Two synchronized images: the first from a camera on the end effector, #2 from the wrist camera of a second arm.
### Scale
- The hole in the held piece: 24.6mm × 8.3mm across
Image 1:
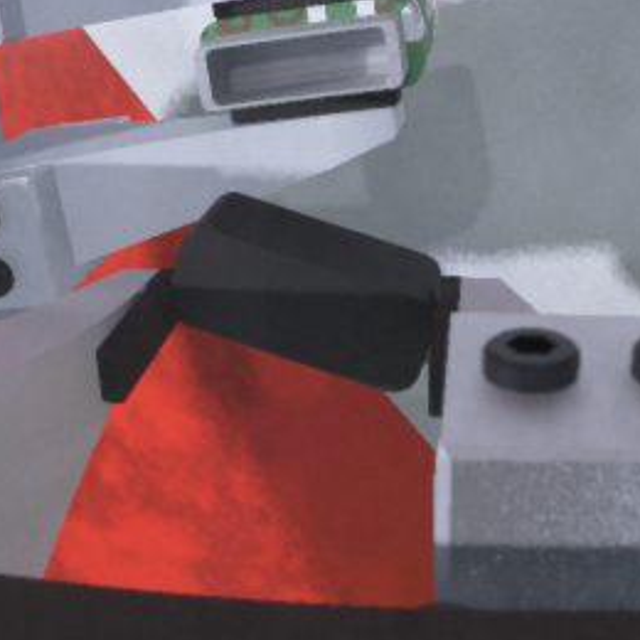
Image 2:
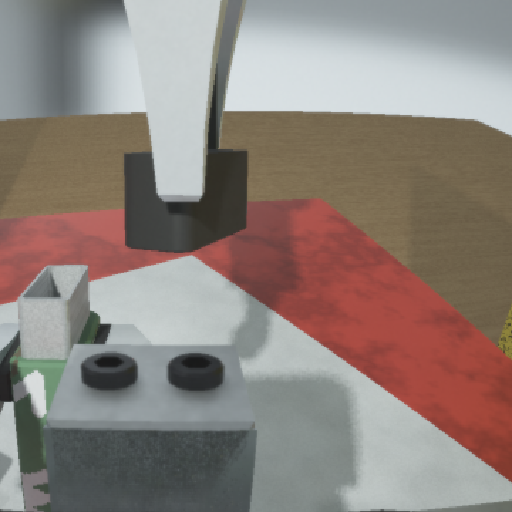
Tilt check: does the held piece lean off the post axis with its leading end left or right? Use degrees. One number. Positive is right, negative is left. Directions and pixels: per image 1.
0

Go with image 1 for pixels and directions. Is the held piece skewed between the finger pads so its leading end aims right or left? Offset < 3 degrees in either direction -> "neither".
neither

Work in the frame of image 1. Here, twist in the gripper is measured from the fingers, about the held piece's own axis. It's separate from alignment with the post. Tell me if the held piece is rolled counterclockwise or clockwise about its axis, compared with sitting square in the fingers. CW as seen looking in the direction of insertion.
Clockwise

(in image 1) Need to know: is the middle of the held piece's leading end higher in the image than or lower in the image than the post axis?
Lower

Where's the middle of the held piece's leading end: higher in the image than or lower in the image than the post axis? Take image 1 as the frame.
Lower

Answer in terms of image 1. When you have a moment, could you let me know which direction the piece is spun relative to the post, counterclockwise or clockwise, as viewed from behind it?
Clockwise
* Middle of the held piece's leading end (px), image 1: (319, 266)
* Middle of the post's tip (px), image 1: (296, 66)
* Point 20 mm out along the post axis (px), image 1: (260, 100)
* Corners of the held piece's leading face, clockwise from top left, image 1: (218, 184), (449, 260), (418, 345), (195, 271)
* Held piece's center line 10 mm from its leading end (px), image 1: (305, 299)
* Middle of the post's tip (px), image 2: (56, 280)
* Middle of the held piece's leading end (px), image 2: (191, 236)
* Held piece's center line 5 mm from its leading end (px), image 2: (191, 205)
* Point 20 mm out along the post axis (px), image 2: (52, 158)
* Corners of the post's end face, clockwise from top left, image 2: (47, 264), (89, 264), (68, 300), (15, 300)
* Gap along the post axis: 7 mm
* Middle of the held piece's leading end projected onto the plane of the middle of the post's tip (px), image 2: (190, 280)
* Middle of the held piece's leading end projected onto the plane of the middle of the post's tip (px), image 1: (328, 245)

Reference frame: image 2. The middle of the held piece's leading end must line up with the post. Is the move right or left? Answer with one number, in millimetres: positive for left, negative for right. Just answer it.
22

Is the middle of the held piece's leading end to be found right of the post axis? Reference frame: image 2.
Yes
